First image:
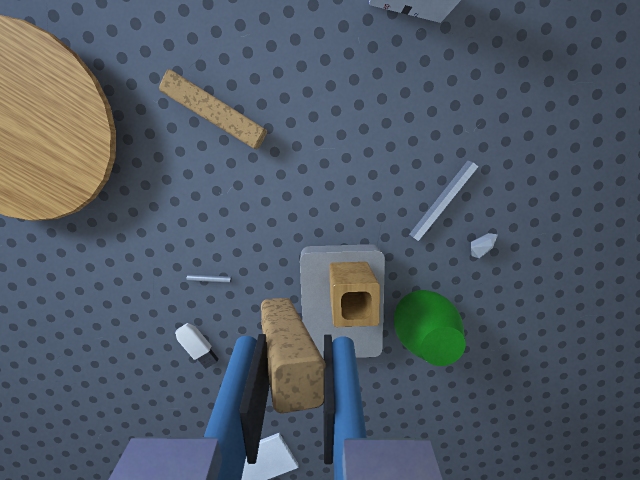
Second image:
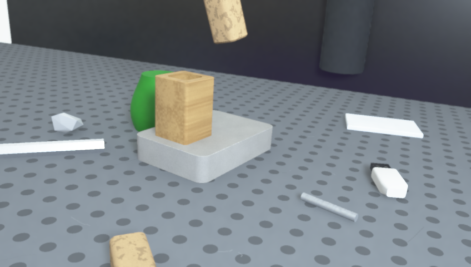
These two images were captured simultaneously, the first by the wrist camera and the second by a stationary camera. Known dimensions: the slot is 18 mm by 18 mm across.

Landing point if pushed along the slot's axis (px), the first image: (282, 289)
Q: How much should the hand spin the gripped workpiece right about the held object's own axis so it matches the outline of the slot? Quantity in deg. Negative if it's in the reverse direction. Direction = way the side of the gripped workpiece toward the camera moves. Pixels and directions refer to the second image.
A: 2
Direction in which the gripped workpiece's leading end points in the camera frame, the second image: [0.23, 0.92, 0.33]
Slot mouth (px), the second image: (184, 76)
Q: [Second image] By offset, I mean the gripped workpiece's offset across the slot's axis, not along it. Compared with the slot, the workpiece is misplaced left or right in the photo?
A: Right
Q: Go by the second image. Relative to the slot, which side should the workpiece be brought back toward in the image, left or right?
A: Left
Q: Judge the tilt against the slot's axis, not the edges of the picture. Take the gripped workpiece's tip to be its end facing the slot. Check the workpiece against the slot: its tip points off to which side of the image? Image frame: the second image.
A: Right
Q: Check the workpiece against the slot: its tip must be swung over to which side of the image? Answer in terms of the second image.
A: Left
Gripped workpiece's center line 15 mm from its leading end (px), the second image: (224, 11)
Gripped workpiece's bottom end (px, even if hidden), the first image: (276, 312)
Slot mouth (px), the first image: (356, 305)
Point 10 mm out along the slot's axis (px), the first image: (358, 314)
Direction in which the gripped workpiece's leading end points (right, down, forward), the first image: [-0.23, -0.06, 0.97]
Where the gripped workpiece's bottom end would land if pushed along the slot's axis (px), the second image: (228, 91)
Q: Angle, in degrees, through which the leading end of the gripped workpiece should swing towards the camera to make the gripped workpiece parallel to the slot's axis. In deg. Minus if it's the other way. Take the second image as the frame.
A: 0
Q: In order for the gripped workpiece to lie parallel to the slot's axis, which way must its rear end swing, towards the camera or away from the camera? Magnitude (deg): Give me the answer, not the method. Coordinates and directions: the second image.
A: 0°
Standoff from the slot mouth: 28 mm
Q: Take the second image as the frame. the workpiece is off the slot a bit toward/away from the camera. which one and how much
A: toward, 36 mm
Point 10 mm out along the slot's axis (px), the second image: (185, 60)
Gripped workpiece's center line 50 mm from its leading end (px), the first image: (290, 357)
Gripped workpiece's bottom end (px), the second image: (231, 39)
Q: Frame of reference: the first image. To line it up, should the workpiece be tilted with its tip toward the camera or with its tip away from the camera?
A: Tilt it 10° with its tip toward the camera.
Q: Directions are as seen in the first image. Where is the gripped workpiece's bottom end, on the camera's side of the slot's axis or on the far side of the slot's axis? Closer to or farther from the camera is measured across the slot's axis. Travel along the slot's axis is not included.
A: Camera's side
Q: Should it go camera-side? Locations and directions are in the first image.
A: No.
